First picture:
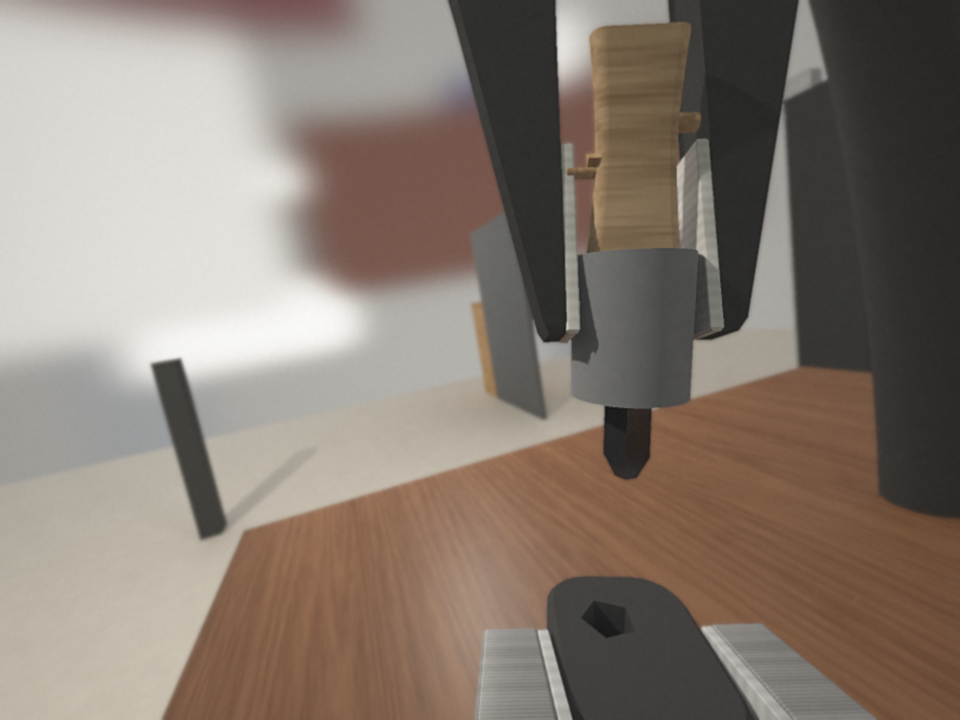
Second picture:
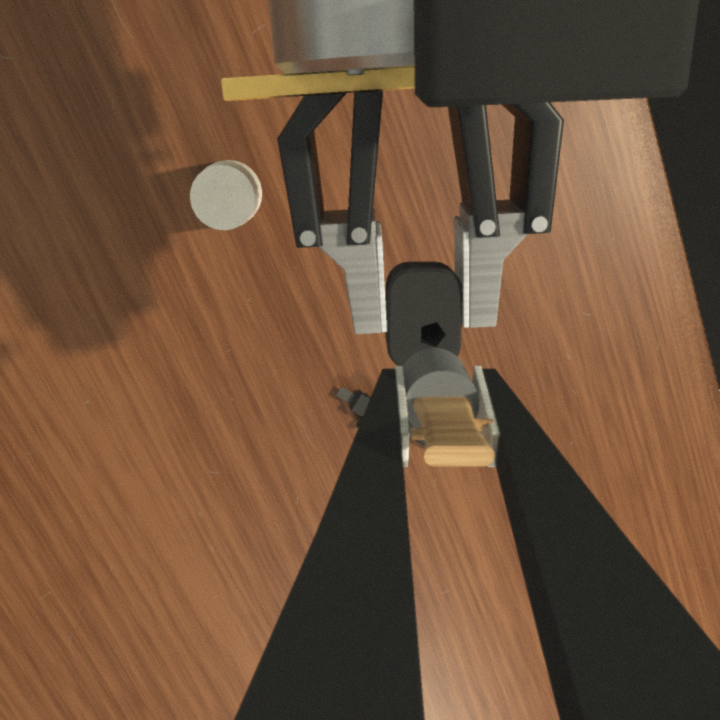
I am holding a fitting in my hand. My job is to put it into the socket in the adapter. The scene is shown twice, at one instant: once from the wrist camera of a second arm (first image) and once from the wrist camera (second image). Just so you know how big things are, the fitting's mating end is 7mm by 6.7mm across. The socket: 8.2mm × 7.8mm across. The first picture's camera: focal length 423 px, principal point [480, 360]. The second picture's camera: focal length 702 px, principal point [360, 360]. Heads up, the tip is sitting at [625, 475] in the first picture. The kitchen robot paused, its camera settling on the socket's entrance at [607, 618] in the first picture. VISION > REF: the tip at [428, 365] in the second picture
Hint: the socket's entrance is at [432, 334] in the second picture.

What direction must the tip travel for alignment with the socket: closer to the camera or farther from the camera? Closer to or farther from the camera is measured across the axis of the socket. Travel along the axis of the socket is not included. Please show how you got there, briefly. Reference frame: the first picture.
The first picture: tip at [625, 475], socket at [607, 618]
The second picture: tip at [428, 365], socket at [432, 334]
Let g be the gap along the axis, d the offset away from the first picture's camera, and s the offset to the right in the first picture
s ≈ 2.0 mm
In the first picture it looks 20.2 mm out along the axis: 0.79 g + 0.61 d - 0.01 s = 20.2
In the second picture it looks -4.1 mm across the axis (right is positive): -0.62 d - 0.78 s = -4.1
Solving: g = 22.4 mm, d = 4.1 mm
Answer: closer
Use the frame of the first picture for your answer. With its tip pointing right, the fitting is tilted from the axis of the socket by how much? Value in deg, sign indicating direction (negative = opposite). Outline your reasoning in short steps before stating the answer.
Tip at [625, 475]
50 mm back along its center line: [635, 144]
If it were straight, that would be at [636, 145]
The difference has a component of 1.0 px left
At about 7.44 px/mm, that's 1.0 / 7.44 = 0.1 mm
Its back end leans asin(0.1 / 50) = 0° that way
Answer: 0
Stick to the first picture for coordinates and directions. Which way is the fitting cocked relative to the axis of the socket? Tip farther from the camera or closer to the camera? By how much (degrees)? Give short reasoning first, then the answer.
Tip at [625, 475]
50 mm back along its center line: [635, 144]
If it were straight, that would be at [636, 145]
The difference has a component of 1.0 px closer to the camera
At about 2.42 px/mm, that's 1.0 / 2.42 = 0.4 mm
Its back end leans asin(0.4 / 50) = 0° that way
Answer: 0°
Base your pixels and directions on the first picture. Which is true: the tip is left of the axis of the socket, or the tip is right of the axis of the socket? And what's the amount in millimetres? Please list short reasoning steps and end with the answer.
Tip at [625, 475], socket at [607, 618]
Gap along the axis ≈ 22.5 mm
Pushed straight in, it lands at [621, 604]
Its miss has a component of 13.1 px right
Scale that way ≈ 6.56 px/mm
Offset = 13.1 / 6.56 = 2.0 mm
Answer: right, 2.0 mm
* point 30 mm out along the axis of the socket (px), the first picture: [613, 436]
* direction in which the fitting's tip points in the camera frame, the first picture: [0.02, 0.99, 0.14]
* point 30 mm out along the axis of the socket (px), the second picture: [442, 361]
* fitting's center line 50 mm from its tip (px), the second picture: [450, 429]
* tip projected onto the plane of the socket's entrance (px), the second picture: [422, 344]
